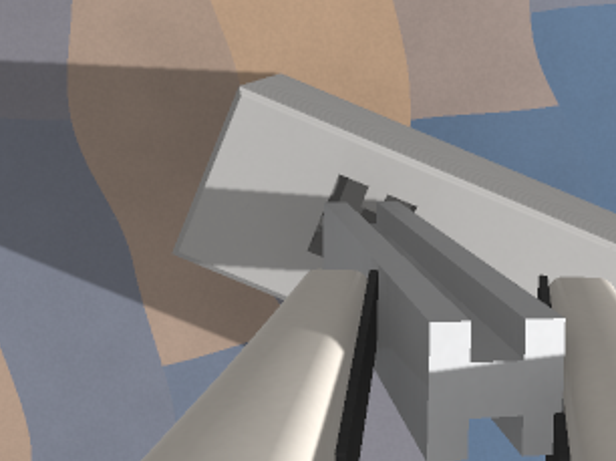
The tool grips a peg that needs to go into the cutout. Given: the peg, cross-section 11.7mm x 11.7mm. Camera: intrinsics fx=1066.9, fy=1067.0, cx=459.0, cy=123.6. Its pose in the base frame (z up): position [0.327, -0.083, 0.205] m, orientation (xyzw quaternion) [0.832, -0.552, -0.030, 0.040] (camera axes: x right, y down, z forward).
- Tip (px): [360, 239]
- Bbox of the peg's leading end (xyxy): [322, 201, 398, 276]
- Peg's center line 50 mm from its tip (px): [425, 310]
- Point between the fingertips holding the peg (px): [457, 306]
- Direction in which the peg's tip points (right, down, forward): [-0.23, -0.05, 0.97]
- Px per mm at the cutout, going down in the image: 6.3
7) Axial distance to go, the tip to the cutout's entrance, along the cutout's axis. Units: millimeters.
Unclear from nearly end-on: probably 0 to 15 mm. A side view would settle it.
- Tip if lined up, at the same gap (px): [360, 231]
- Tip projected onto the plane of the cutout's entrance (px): [361, 236]
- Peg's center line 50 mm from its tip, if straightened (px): [315, 333]
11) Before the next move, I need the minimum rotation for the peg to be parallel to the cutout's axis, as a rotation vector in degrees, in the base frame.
[-12, -8, 0]
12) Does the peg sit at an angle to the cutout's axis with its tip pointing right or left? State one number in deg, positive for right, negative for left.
-14
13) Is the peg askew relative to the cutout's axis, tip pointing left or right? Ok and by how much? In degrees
Left, 14 degrees
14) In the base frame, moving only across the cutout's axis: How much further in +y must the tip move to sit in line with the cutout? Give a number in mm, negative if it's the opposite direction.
0
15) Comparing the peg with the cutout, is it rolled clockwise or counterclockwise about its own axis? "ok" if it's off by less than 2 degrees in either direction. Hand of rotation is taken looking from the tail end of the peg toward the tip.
Counterclockwise
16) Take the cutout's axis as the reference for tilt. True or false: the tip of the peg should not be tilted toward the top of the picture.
False
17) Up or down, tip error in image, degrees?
Down 2°
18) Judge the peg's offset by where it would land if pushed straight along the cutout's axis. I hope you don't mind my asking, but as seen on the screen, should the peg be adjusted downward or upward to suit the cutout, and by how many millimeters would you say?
Upward, 1 mm
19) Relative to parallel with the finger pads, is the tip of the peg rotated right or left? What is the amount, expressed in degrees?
Left, 14 degrees
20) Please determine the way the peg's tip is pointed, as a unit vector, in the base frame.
[-0.13, 0.20, -0.97]
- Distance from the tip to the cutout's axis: 1 mm
